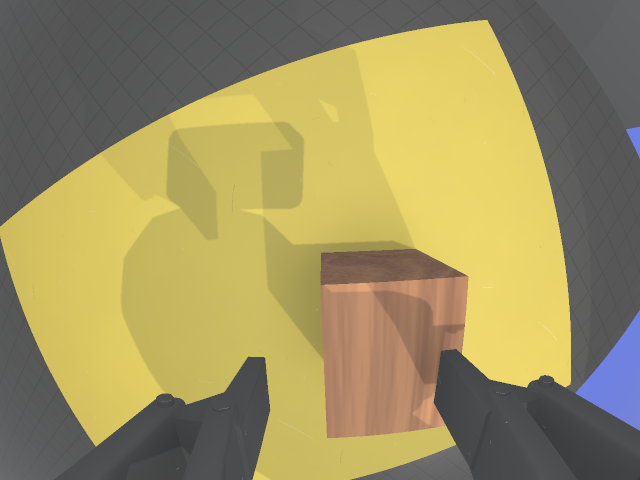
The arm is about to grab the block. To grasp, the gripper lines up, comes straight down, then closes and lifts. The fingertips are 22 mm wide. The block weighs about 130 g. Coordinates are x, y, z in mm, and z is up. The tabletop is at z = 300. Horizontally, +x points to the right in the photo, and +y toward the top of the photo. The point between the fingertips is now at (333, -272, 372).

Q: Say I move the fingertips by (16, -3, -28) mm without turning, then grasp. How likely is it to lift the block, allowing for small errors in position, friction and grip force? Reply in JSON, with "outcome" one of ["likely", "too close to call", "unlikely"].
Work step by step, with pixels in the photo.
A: Open fingertips: (317, 356) and (450, 348)
Their height above the table: 44 mm
Way in: clear.
The fingers overlap it by 21 mm from their tips.
Width at the pads: 50 mm
Once gripped, the pads press on it head-on.
Weight: about 130 g
Center of mass: (380, 331), 5 mm horizontally from the middle of where it's gripped
The pads can hold that.
Answer: {"outcome": "likely"}

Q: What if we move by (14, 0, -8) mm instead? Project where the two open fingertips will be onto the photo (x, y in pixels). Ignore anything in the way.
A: (310, 374) and (465, 364)

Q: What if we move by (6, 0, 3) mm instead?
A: (283, 390) and (454, 380)

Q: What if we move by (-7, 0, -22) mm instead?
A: (259, 355) and (404, 352)

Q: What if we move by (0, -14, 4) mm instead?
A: (268, 423) and (435, 415)

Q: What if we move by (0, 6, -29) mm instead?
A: (277, 335) and (417, 331)

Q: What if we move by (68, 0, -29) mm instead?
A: (436, 344) and (540, 330)

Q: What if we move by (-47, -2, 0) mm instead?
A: (147, 376) and (301, 388)
